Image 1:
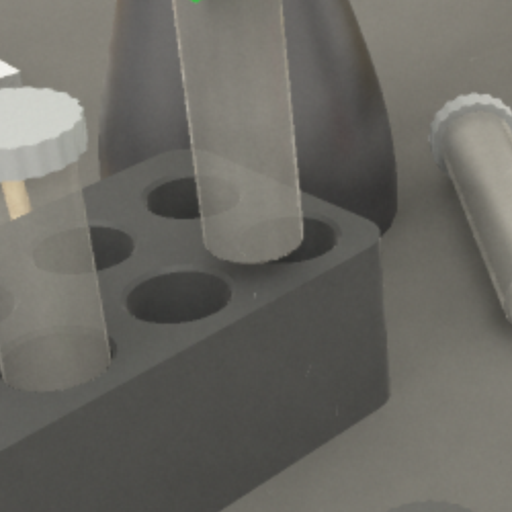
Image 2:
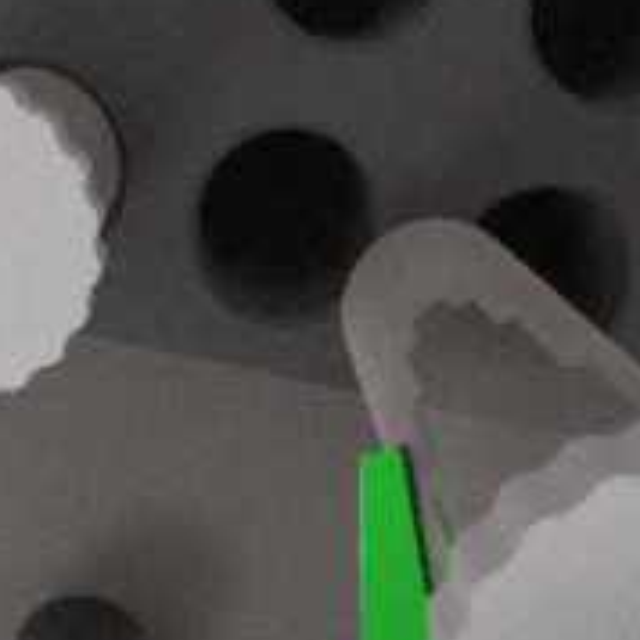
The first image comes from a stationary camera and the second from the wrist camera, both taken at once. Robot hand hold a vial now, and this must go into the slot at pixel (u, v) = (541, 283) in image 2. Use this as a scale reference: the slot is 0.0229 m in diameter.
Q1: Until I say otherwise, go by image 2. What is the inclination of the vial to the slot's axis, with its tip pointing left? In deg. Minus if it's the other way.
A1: 0

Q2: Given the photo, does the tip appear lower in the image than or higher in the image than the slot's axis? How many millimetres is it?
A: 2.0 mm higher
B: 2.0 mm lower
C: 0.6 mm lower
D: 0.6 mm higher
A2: B

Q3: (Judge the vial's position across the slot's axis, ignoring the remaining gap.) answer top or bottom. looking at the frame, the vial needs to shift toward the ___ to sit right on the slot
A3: top
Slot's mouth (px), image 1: (287, 236)
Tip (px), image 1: (254, 241)
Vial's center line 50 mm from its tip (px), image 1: (231, 33)
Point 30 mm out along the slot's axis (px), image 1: (275, 119)
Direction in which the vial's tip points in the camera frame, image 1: [-0.02, 0.84, 0.55]
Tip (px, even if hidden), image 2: (430, 310)
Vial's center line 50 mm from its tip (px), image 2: (511, 430)
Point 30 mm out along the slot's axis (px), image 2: (603, 338)
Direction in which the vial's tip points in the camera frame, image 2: [0.01, -0.44, 0.90]
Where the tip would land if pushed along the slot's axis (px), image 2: (423, 299)
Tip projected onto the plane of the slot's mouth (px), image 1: (257, 266)

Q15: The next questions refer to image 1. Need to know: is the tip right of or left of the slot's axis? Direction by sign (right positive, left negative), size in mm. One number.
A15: -7.5
